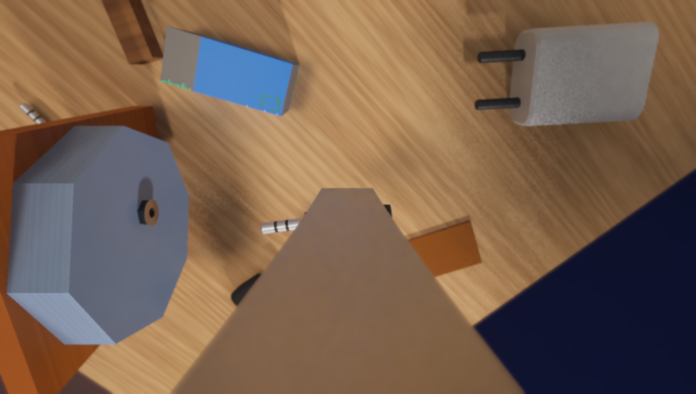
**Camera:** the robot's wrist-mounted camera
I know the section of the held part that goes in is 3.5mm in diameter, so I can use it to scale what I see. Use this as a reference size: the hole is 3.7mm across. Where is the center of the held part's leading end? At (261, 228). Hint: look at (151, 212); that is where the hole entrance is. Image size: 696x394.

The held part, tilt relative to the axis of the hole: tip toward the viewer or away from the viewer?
away
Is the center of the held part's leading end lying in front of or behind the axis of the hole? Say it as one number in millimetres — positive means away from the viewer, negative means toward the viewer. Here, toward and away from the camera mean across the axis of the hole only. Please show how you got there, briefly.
Tip at (261, 228), hole at (151, 212)
Gap along the axis ≈ 43.5 mm
Pushed straight in, it lands at (122, 228)
Its miss has a component of 28.8 px toward the viewer
Scale that way ≈ 1.74 px/mm
Offset = 28.8 / 1.74 = 16.6 mm
Answer: -16.6
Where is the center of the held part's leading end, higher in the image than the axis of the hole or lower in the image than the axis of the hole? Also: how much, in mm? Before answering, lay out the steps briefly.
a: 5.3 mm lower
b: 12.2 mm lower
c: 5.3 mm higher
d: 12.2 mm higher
Tip at (261, 228), hole at (151, 212)
Gap along the axis ≈ 43.5 mm
Pushed straight in, it lands at (122, 228)
Its miss has a component of 15.9 px toward the bottom of the picture
Scale that way ≈ 3.0 px/mm
Offset = 15.9 / 3.0 = 5.3 mm
Answer: a
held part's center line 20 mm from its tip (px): (325, 220)
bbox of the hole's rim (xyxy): [148, 207, 154, 217]
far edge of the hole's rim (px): (154, 212)
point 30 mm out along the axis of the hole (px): (235, 212)
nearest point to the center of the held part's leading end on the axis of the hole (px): (273, 212)
